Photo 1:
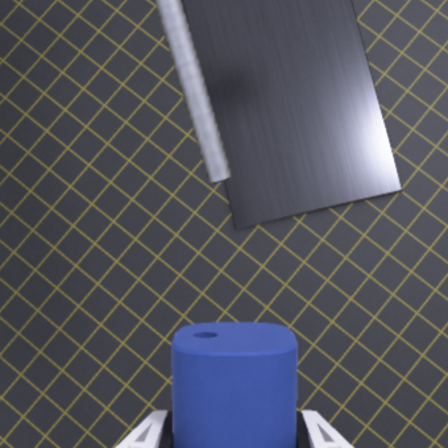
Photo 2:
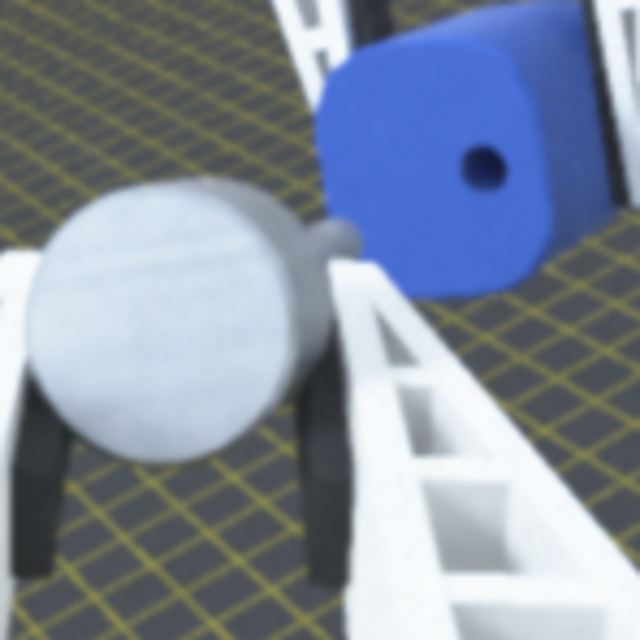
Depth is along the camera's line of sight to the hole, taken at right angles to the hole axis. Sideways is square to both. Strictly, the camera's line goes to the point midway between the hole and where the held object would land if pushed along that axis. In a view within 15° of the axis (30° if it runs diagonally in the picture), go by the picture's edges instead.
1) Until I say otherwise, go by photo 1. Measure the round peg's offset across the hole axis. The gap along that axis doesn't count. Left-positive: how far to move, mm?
3.2 mm
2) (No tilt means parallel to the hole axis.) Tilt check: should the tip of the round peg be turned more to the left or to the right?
left
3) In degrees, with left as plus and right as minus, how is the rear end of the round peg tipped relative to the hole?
+16.6°
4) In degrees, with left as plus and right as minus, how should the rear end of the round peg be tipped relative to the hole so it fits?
-16.6°
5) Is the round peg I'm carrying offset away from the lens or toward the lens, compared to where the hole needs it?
It's offset away from the lens.
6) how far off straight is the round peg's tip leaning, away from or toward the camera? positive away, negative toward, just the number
+6.5°
